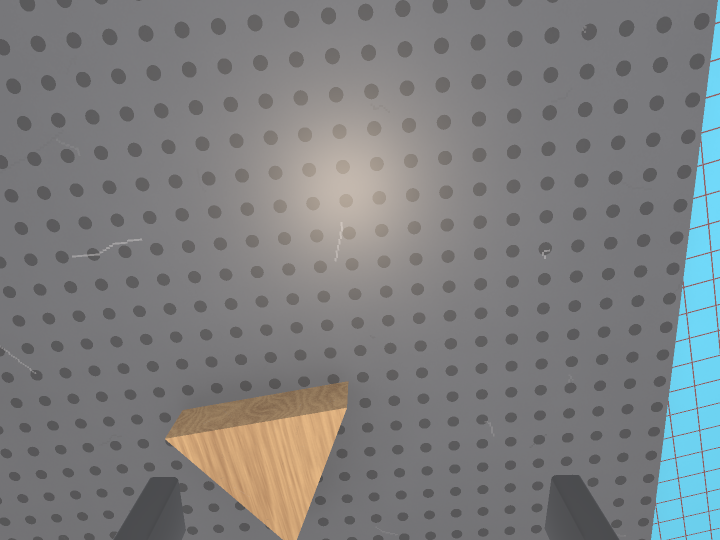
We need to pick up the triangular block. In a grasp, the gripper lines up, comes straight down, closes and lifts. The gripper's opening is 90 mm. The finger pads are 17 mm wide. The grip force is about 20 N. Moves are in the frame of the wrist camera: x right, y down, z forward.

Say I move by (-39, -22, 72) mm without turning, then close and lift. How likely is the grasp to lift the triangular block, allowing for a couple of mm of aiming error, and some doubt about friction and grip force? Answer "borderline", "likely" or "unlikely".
unlikely

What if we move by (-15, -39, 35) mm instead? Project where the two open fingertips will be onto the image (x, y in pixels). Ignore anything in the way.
(178, 327) and (456, 325)

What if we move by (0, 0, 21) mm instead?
(210, 466) and (517, 464)

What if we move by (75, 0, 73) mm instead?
(437, 412) and (659, 410)

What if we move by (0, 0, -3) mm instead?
(179, 507) and (550, 505)

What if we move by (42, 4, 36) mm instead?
(354, 459) and (632, 458)

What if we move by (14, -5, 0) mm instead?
(239, 479) and (600, 477)
